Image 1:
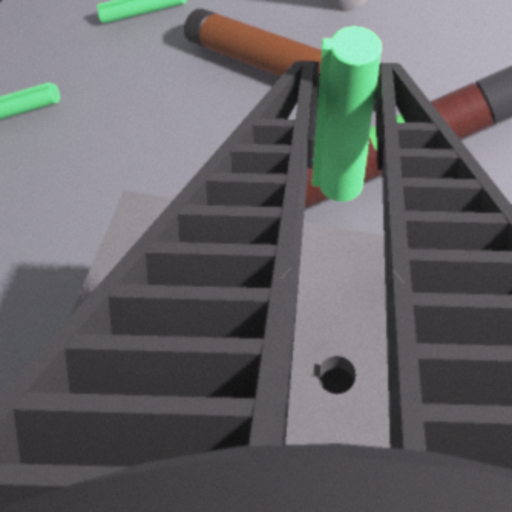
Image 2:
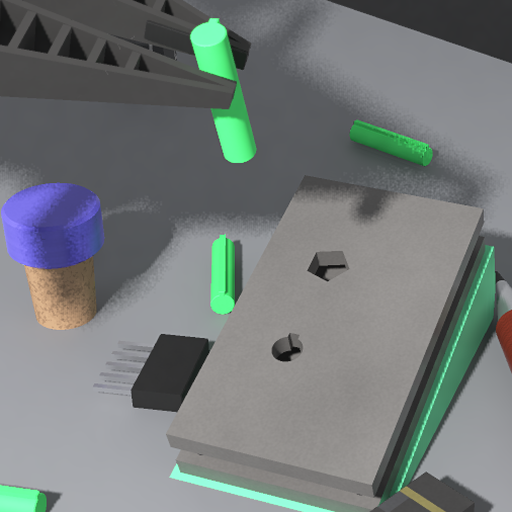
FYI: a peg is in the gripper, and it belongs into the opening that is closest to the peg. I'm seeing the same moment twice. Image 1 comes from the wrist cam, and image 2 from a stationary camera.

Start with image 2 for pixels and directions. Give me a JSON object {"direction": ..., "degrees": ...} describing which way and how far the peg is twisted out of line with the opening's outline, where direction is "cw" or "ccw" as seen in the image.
{"direction": "ccw", "degrees": 9}
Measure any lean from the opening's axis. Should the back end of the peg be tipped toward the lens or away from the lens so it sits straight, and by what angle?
Away from the lens, 3°
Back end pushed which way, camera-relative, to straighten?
Away from the camera.
